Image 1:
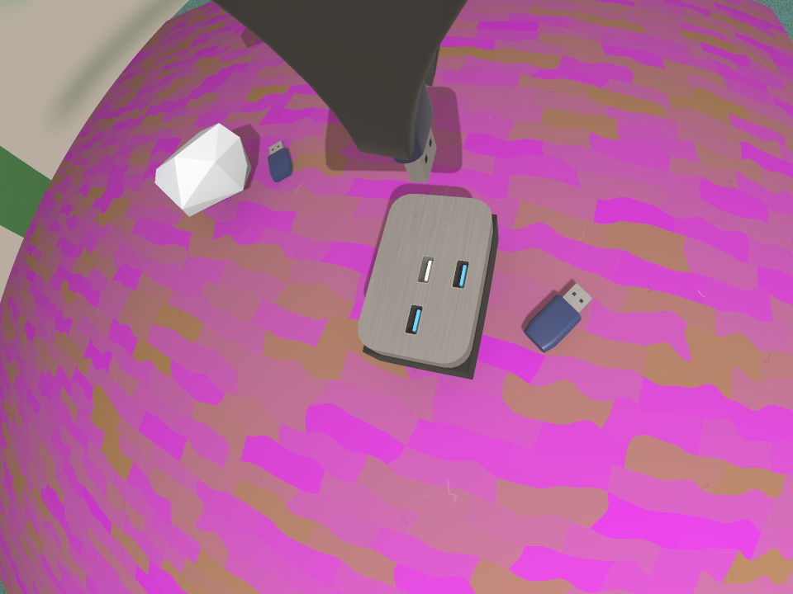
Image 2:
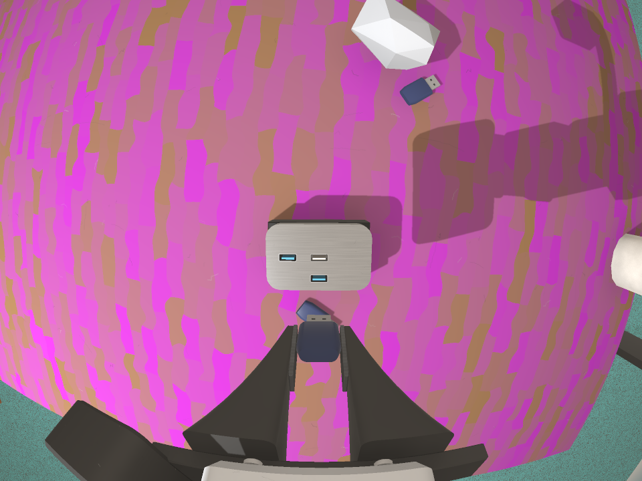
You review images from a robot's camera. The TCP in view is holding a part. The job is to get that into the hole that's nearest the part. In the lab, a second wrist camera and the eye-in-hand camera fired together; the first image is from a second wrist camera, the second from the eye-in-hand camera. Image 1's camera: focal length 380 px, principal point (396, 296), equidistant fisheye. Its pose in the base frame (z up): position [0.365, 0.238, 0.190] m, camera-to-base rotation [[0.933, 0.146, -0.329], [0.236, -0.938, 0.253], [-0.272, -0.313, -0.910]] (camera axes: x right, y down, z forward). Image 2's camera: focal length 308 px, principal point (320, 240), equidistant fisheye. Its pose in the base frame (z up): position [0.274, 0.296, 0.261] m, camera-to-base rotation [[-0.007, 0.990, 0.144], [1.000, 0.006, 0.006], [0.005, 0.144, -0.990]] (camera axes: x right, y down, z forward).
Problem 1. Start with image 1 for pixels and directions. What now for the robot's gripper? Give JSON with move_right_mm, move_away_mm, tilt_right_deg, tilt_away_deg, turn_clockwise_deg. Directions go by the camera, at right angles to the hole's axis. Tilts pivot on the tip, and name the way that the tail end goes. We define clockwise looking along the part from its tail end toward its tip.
{"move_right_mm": -0.2, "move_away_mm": 0.1, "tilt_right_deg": 0, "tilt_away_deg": 0, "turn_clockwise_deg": 0}
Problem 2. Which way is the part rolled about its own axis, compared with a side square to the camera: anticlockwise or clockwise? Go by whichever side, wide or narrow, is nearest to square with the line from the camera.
Clockwise
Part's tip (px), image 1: (424, 164)
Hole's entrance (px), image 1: (460, 274)
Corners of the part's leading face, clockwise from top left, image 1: (420, 146), (437, 147), (428, 183), (411, 182)
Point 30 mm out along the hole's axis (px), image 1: (451, 244)
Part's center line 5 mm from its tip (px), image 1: (420, 152)
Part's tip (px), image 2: (318, 318)
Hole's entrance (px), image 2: (319, 278)
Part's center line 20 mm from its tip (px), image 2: (318, 335)
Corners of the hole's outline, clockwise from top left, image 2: (310, 275), (327, 275), (327, 281), (310, 281)
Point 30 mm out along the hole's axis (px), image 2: (318, 290)
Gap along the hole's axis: 77.8 mm
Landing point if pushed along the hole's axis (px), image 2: (318, 278)
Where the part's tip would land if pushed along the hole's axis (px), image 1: (461, 274)
